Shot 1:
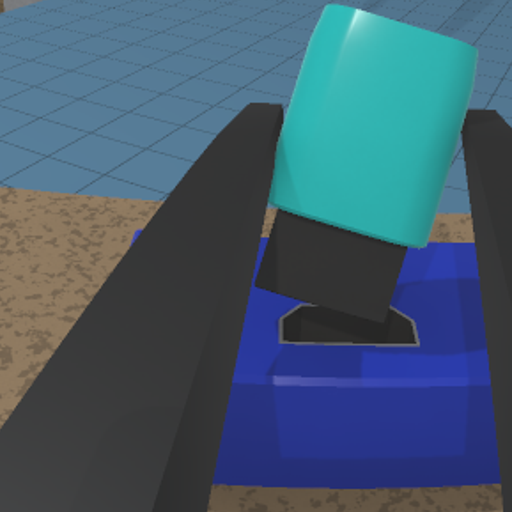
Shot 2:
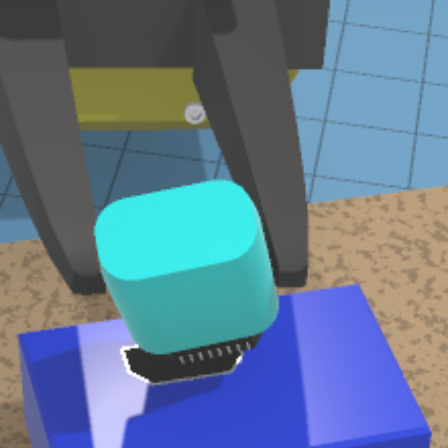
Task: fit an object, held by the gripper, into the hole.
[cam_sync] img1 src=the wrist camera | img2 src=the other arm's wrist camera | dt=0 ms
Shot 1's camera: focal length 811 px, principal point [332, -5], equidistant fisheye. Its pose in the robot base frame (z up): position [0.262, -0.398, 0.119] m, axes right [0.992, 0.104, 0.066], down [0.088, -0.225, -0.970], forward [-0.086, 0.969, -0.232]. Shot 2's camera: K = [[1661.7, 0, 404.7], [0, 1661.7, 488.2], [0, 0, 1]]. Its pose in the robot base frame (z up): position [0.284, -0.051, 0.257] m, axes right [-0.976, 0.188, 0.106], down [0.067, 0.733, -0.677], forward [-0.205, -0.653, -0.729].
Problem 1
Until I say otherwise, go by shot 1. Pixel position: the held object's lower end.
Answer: [318, 300]
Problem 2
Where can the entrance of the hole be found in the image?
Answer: [347, 324]
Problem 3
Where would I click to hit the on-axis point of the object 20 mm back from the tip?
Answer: [354, 185]
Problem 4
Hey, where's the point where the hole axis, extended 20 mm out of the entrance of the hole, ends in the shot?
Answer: [357, 222]
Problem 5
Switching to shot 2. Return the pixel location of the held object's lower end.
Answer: [211, 332]
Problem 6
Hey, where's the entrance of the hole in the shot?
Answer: [185, 359]
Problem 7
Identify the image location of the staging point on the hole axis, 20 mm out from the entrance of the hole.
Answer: [186, 279]
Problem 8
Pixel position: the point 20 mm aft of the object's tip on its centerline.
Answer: [197, 292]
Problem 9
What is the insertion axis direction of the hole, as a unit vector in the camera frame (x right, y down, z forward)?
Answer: [-0.11, 0.68, 0.73]
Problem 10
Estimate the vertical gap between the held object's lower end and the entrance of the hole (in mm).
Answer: 5.2
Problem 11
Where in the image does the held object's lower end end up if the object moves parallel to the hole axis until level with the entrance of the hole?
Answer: [211, 353]
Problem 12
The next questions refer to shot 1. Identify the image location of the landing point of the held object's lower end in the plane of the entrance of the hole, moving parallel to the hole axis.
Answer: [316, 325]
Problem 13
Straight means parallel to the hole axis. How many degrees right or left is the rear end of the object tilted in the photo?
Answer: 13° right.
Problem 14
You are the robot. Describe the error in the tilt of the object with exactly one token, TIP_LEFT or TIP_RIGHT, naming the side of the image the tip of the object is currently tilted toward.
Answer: TIP_LEFT
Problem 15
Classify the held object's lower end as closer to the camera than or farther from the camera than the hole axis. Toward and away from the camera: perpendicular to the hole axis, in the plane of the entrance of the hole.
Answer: Closer
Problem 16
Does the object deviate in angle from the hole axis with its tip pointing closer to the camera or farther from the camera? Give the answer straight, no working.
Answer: Closer
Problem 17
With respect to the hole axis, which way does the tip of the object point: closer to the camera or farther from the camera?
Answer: Closer
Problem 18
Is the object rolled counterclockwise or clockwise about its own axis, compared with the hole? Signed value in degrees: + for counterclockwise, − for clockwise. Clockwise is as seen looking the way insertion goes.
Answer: -6
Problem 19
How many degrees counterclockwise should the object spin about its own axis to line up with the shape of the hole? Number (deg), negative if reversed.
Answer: 6
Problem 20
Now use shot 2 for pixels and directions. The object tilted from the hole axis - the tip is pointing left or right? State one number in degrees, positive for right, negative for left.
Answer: 8
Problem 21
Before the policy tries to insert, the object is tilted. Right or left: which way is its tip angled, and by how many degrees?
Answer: Right, 8 degrees
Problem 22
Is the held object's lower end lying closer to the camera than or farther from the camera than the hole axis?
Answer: Farther
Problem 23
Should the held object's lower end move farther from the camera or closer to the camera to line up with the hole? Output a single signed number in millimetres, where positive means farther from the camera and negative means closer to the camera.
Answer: -2.0
